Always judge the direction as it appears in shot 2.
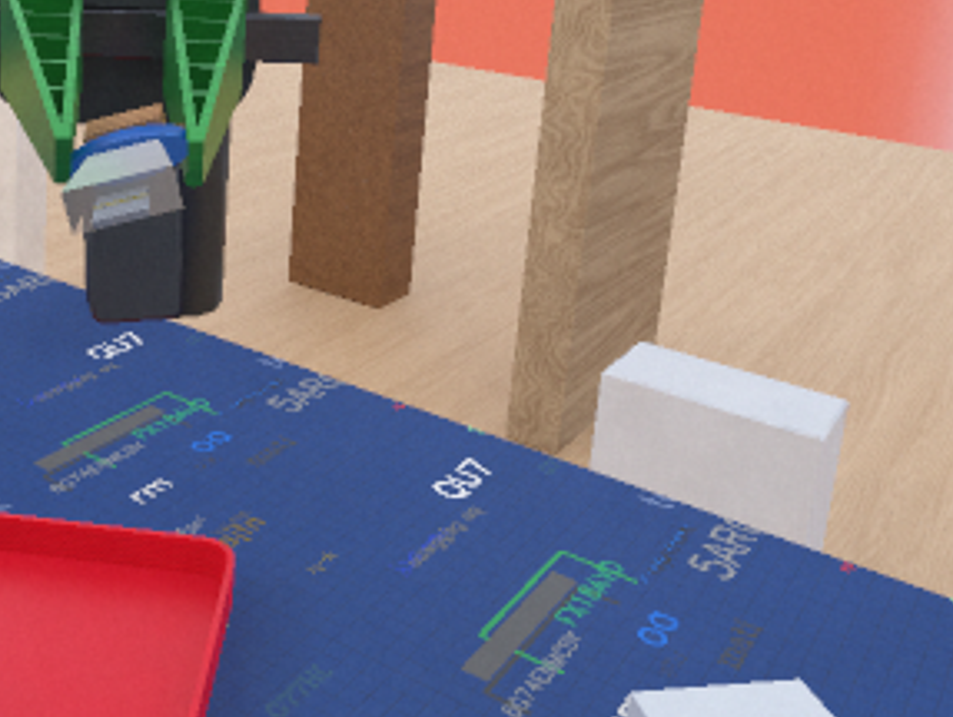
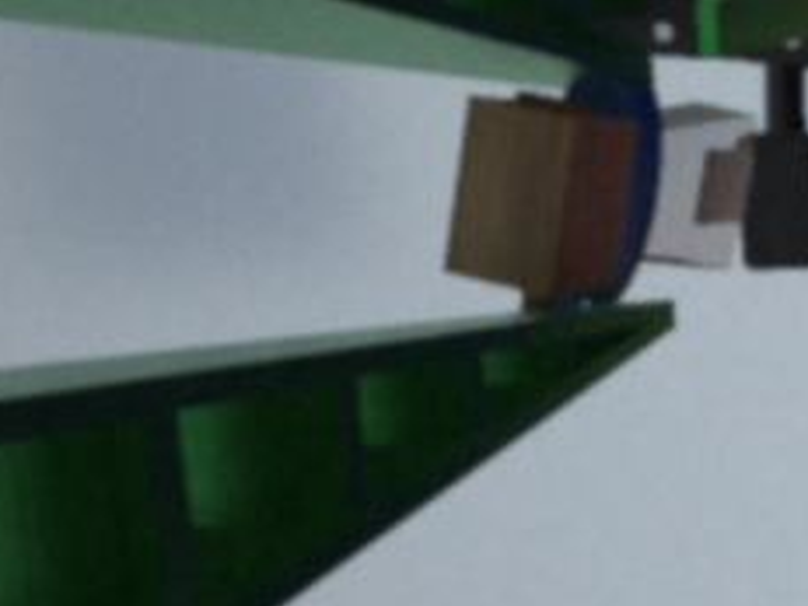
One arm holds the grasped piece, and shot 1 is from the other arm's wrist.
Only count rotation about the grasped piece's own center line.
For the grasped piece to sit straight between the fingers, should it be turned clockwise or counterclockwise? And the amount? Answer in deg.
Counterclockwise, 16°
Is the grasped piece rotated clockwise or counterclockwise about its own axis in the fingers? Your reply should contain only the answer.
Clockwise
